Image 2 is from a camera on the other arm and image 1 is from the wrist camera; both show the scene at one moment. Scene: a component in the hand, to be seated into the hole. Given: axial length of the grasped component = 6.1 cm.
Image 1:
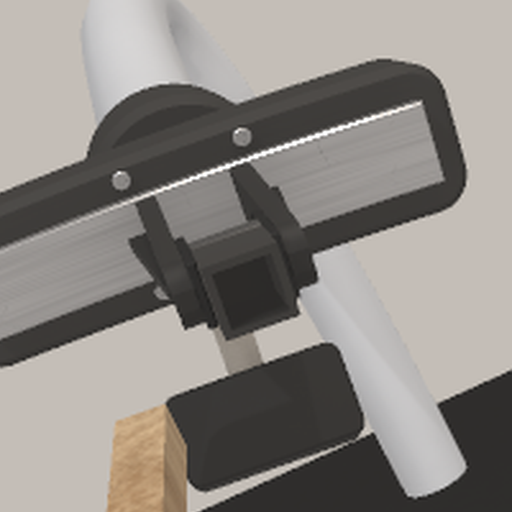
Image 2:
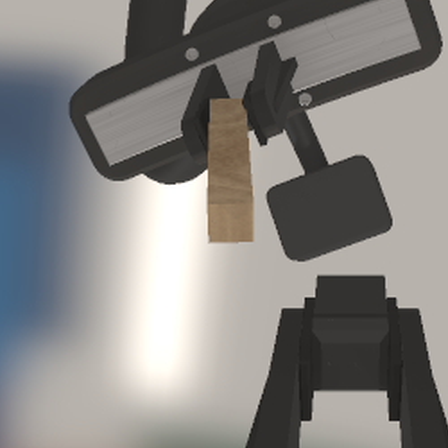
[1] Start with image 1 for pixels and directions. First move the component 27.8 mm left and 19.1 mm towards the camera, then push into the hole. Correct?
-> No. That move goes the wrong way. Tilt the component's back end 9° right and 9° towards the camera, pivoting on its tip. Roll it 4° clockwise, as seen from its back end. Move the component 27.8 mm right and 19.1 mm towards the camera. Then slide it straight in.

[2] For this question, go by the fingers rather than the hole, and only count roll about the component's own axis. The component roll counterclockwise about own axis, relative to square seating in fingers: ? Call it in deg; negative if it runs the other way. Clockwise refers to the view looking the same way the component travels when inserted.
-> 23
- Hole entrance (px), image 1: (251, 292)
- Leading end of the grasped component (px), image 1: (151, 433)
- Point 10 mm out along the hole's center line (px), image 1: (259, 305)
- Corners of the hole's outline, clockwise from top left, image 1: (211, 274), (271, 253), (290, 310), (231, 330)
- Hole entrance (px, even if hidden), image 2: (350, 304)
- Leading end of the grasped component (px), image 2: (230, 223)
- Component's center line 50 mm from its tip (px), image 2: (228, 130)
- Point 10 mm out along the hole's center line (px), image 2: (350, 283)
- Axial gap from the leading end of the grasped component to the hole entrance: 5.1 mm
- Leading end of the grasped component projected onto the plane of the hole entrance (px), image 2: (227, 232)
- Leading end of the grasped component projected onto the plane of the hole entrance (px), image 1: (149, 424)
